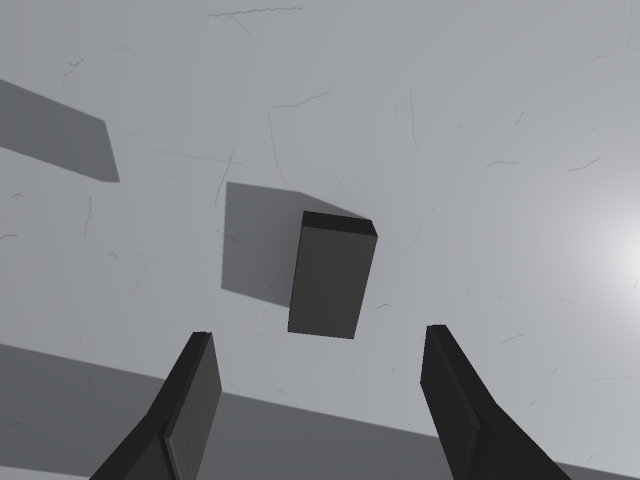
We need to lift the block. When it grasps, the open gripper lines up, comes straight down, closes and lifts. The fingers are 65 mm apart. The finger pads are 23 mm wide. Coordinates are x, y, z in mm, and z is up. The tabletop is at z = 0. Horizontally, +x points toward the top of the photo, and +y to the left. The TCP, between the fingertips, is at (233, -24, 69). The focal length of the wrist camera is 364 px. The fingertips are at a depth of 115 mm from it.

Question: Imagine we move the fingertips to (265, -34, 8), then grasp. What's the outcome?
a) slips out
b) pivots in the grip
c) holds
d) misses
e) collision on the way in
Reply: a

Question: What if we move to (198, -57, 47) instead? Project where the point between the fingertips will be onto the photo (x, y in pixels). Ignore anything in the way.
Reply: (397, 384)

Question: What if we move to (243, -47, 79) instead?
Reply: (402, 351)

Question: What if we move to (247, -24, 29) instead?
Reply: (318, 259)

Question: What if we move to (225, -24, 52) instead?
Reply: (319, 342)
